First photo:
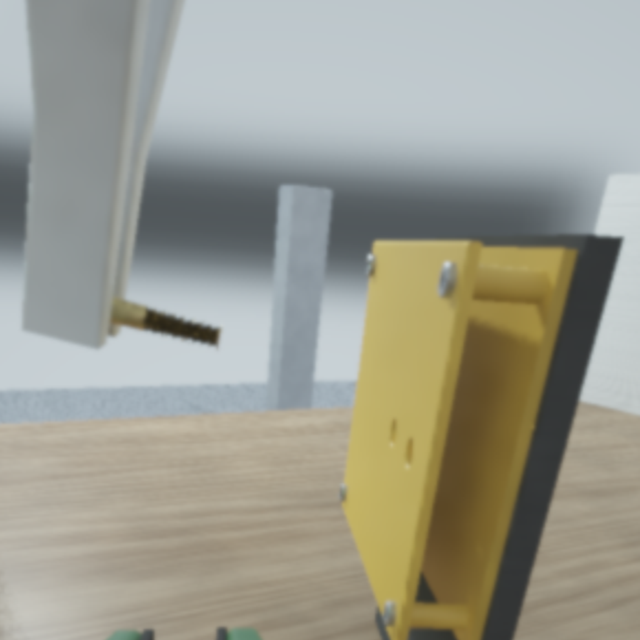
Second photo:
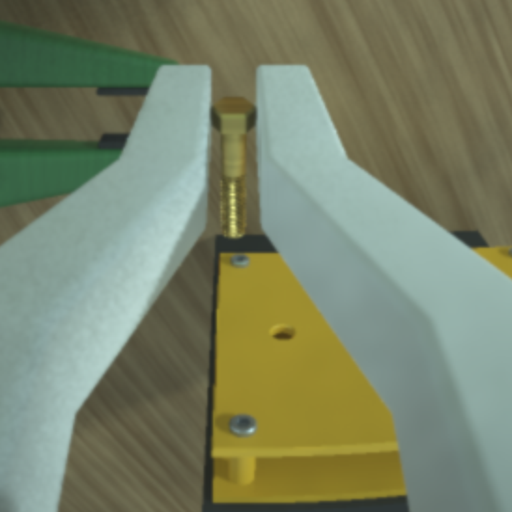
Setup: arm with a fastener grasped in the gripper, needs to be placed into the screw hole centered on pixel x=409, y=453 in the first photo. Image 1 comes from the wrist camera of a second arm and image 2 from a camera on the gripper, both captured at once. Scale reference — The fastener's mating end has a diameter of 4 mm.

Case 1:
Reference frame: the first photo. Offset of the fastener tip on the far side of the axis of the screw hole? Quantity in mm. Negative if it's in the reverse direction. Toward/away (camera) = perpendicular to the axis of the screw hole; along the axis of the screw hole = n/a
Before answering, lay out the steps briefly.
The first photo: tip at [220, 338], screw hole at [409, 453]
The second photo: tip at [233, 231], screw hole at [283, 332]
Let g be the gap along the axis, d the offset away from the first photo's camera, and s the offset downward in the first photo
s ≈ -16.9 mm
In the first photo it looks 31.8 mm out along the axis: 0.97 g + 0.23 d + 0.01 s = 31.8
In the second photo it looks -9.3 mm across the axis (right is positive): 0.96 d - 0.28 s = -9.3
Solving: g = 36.4 mm, d = -14.6 mm
Answer: -14.6

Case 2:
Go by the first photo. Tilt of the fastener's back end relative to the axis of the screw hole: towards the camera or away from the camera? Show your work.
If it were straight, the fastener would be seen about 92° from end-on
It's seen about 90° from end-on
Its back end leans 92 - 90 = 2° towards the camera, so its tip points away from the camera
Answer: towards

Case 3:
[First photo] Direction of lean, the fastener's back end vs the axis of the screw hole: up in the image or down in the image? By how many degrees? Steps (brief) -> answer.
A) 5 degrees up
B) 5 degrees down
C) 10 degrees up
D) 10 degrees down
Tip at [220, 338]
10 mm back along its center line: [158, 322]
If it were straight, that would be at [157, 334]
The difference has a component of 11.8 px up in the image
At about 6.81 px/mm, that's 11.8 / 6.81 = 1.7 mm
Its back end leans asin(1.7 / 10) = 10° that way, so its tip points down in the image
Answer: C
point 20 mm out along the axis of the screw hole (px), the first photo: [305, 446]
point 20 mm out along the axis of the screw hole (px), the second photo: [287, 256]
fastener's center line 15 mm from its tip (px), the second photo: [233, 155]
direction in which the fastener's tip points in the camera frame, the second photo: [0.00, 0.88, 0.47]
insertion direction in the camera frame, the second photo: [-0.01, 0.95, 0.30]
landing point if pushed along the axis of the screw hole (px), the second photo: [231, 390]
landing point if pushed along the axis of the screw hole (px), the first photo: [442, 353]
